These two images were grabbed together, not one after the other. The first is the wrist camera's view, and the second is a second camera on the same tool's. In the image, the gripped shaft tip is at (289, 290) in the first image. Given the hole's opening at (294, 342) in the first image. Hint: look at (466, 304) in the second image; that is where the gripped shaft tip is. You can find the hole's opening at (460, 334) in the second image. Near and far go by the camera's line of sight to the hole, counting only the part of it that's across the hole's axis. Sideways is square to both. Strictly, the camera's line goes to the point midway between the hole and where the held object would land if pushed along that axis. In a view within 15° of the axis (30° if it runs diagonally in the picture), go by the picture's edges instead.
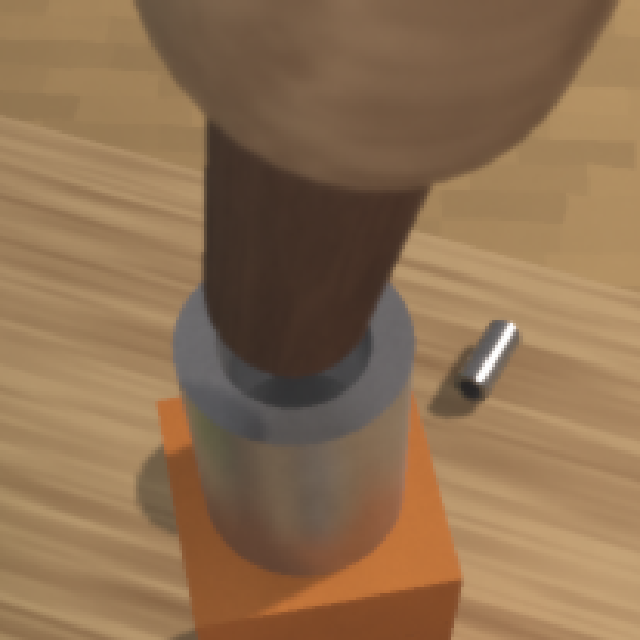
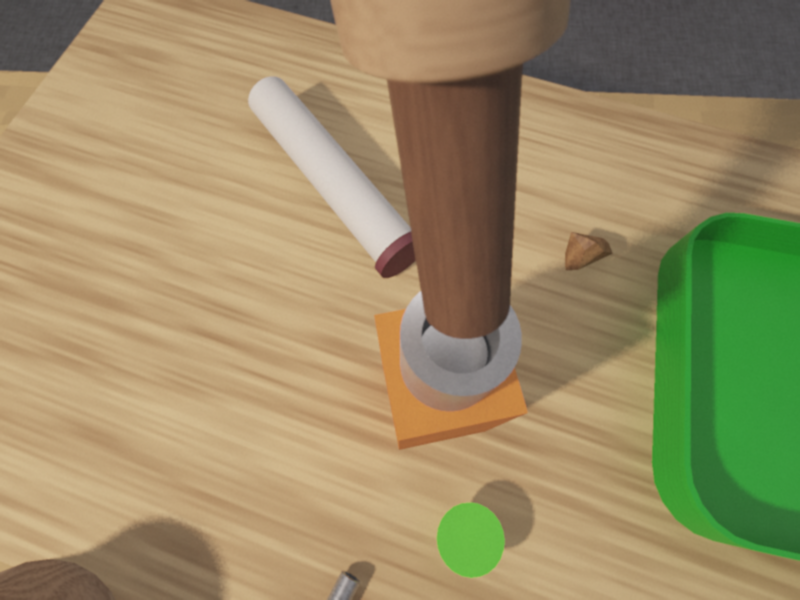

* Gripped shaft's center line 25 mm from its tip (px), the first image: (310, 196)
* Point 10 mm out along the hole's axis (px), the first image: (290, 288)
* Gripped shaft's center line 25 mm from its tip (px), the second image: (461, 225)
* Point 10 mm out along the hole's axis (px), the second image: (465, 323)
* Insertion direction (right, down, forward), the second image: [0.00, 0.33, 0.94]
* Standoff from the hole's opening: 0.0140 m
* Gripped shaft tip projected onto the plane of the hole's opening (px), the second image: (459, 321)
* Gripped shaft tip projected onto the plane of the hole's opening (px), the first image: (295, 365)
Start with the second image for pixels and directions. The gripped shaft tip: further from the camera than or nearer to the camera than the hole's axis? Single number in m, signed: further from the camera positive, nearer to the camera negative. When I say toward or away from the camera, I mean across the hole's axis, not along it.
+0.0034
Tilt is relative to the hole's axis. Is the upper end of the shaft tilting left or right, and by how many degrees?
Left, 16 degrees
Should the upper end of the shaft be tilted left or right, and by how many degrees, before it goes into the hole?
Right, 16 degrees
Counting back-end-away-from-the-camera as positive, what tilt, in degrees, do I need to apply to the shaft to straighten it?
-16 degrees
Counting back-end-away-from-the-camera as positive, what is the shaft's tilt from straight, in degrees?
16 degrees
